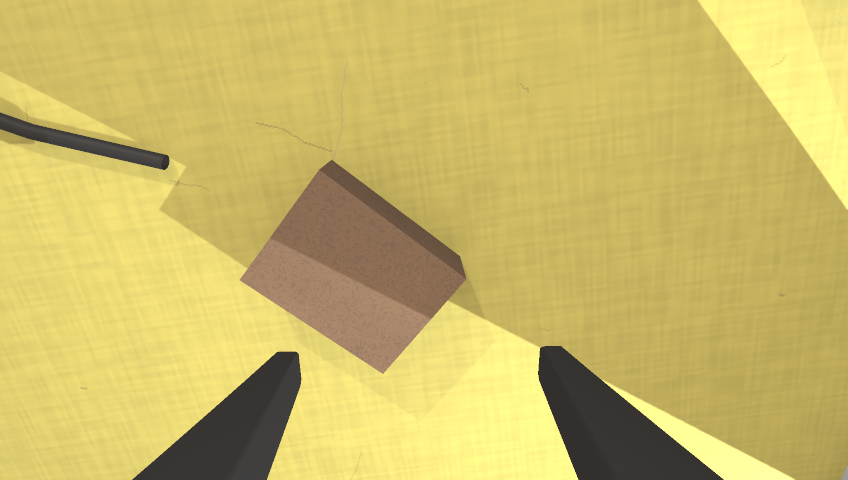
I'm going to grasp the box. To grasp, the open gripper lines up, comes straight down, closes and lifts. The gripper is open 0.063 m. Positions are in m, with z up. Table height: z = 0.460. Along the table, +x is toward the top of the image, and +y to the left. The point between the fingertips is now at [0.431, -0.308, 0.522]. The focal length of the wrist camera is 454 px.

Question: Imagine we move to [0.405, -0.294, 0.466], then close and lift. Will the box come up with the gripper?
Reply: No.

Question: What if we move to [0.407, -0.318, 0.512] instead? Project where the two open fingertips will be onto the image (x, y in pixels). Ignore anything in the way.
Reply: [348, 418] and [557, 413]
